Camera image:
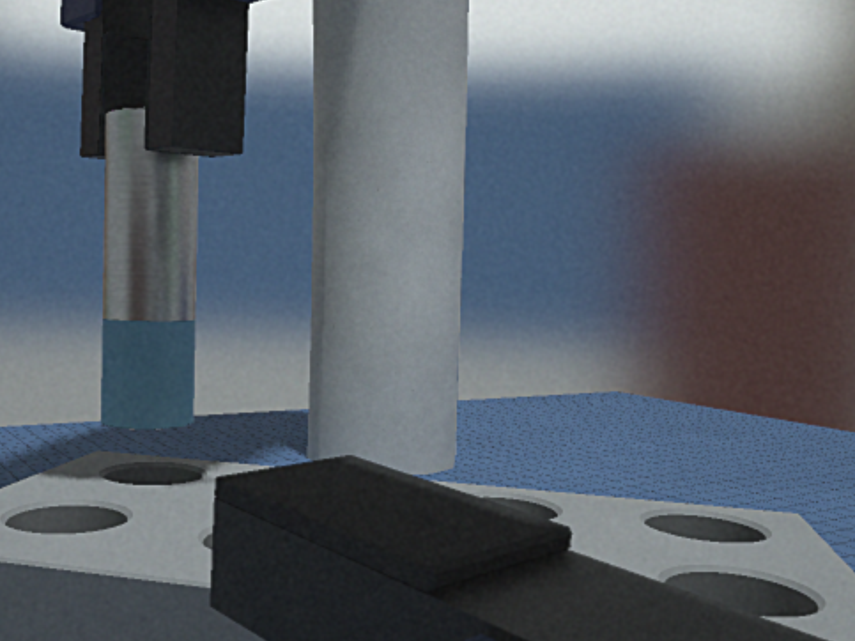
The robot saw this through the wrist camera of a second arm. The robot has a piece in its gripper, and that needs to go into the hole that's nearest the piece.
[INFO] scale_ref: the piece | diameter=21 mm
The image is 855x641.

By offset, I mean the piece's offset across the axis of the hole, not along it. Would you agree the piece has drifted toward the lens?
No
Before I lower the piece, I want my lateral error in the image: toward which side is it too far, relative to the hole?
The left.
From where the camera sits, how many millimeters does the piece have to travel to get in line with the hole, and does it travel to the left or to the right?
2 mm, to the right
